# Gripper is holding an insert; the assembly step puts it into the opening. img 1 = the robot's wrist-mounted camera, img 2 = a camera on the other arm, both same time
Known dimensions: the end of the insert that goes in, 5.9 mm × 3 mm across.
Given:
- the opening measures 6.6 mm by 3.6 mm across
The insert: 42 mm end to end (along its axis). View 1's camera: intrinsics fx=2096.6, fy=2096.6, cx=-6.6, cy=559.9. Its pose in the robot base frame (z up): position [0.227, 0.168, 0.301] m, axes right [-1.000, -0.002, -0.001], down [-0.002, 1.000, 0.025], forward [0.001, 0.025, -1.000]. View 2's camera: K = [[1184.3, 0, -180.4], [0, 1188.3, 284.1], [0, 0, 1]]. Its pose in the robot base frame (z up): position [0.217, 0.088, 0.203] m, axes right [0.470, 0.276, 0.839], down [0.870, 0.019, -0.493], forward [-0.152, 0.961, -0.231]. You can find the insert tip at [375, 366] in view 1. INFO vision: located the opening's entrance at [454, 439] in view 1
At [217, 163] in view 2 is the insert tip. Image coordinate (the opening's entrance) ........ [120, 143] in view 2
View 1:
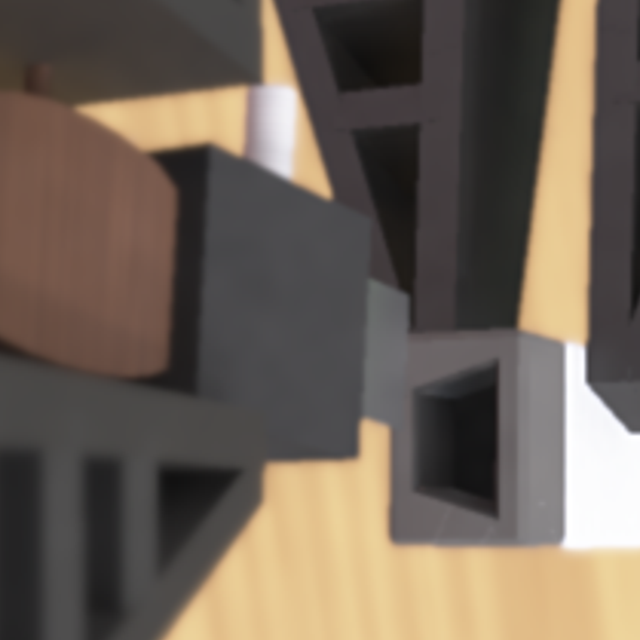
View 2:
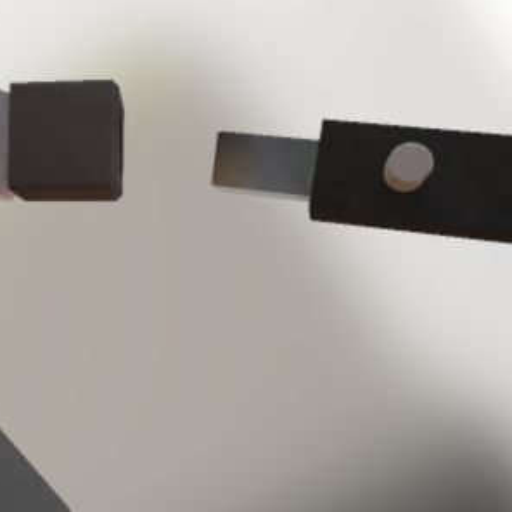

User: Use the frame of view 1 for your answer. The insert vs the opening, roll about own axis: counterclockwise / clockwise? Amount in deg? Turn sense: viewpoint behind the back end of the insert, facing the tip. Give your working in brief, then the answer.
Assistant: Across its tip, its midline runs from [372, 431] to [378, 302]
Matched to the opening, that would run from [372, 431] to [379, 302]
So it's rolled about 0°
Answer: 0°
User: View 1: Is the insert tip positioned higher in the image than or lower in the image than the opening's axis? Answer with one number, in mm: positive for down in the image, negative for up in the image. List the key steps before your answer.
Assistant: Tip at [375, 366], opening at [454, 439]
Gap along the axis ≈ 5.7 mm
Pushed straight in, it lands at [420, 374]
Its miss has a component of 58.5 px up in the image
Scale that way ≈ 22.24 px/mm
Offset = 58.5 / 22.24 = 2.6 mm
Answer: -2.6
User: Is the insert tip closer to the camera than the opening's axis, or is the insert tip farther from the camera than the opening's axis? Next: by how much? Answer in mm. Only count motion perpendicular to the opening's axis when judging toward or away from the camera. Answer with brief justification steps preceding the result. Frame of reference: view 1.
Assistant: View 1: tip at [375, 366], opening at [454, 439]
View 2: tip at [217, 163], opening at [120, 143]
Let g be the gap along the axis, d the offset away from view 1's camera, and s the offset downward in view 1
s ≈ -2.6 mm
In view 1 it looks 3.7 mm out along the axis: 0.31 g + 0.95 d + 0.04 s = 3.7
In view 2 it looks 5.6 mm out along the axis: 1.0 g - 0.01 d + 0.04 s = 5.6
Solving: g = 5.7 mm, d = 2.1 mm
Answer: 2.1 mm farther
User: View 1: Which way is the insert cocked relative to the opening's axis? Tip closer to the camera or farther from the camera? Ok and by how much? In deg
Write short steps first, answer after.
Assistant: Tip at [375, 366]
20 mm back along its center line: [111, 268]
If it were straight, that would be at [174, 328]
The difference has a component of 75.4 px farther from the camera
At about 25.31 px/mm, that's 75.4 / 25.31 = 3.0 mm
Its back end leans asin(3.0 / 20) = 9° that way, so its tip points closer to the camera
Answer: 9° closer
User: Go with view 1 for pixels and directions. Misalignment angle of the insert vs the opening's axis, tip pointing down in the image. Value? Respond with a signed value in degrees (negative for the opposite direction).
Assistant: +5
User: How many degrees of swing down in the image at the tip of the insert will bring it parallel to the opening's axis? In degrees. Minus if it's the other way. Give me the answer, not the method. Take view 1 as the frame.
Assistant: -5
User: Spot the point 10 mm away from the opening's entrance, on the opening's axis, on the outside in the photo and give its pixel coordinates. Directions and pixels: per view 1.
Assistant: [376, 430]
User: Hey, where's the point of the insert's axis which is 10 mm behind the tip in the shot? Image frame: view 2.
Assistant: [403, 182]
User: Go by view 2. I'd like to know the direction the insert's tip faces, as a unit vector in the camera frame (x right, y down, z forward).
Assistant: [-0.91, -0.15, 0.39]
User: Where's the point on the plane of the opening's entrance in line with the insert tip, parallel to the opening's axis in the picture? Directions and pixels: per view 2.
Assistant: [118, 164]
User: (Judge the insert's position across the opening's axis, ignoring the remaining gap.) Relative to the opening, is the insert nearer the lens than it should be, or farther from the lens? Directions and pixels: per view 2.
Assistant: Nearer
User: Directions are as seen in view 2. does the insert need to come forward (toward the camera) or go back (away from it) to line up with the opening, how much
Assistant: back, 3.1 mm
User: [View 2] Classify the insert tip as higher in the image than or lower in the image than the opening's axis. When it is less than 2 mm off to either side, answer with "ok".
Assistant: ok
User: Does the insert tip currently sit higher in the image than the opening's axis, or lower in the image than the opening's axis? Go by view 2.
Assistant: Lower
